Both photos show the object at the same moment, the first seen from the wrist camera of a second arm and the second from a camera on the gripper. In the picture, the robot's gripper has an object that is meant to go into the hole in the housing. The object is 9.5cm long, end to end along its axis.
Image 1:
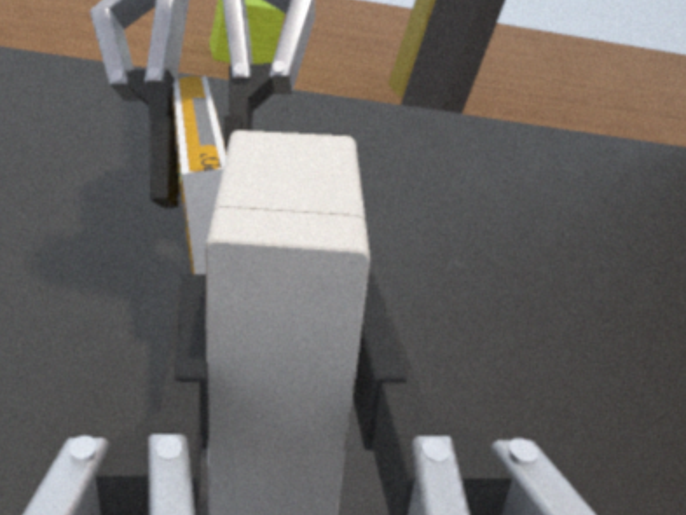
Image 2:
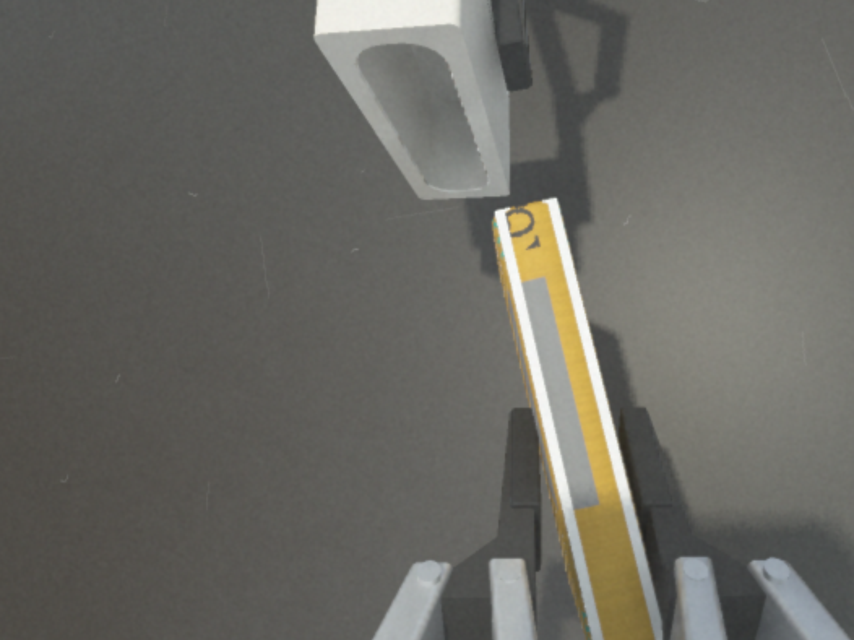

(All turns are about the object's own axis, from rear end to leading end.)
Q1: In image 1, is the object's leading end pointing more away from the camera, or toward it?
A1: toward

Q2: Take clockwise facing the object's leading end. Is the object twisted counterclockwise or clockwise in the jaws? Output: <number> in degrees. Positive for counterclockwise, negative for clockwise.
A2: 0
